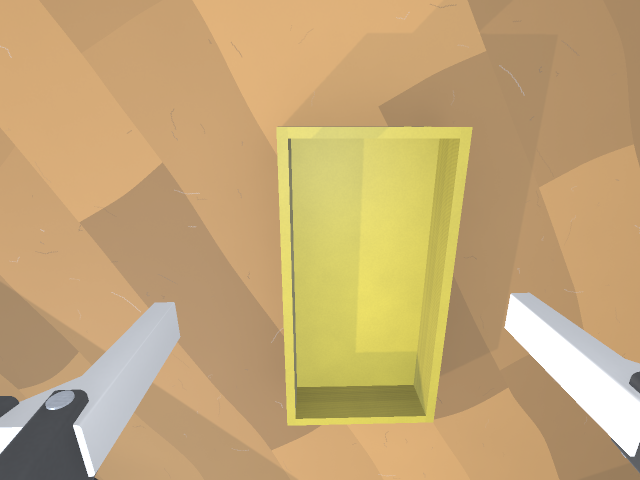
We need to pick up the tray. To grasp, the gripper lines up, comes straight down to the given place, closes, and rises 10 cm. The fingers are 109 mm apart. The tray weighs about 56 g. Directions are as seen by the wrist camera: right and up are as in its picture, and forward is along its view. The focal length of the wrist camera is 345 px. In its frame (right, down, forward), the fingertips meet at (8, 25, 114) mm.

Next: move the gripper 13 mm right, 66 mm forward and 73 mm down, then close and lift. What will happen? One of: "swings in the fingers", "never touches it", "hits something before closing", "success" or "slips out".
never touches it

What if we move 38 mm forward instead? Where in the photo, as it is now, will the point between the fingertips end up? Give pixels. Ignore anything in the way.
(338, 296)

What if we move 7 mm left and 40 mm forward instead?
(322, 295)

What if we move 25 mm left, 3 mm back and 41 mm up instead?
(265, 189)

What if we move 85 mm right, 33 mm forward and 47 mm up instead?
(539, 187)

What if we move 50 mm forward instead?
(336, 292)
